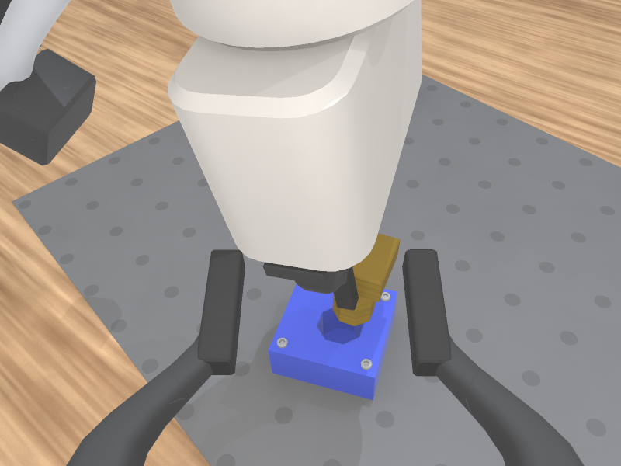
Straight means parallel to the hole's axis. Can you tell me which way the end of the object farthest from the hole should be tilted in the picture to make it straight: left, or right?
Left
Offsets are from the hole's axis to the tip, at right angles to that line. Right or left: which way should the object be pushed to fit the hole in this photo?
It should be pushed to the left.
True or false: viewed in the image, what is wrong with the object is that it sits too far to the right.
True
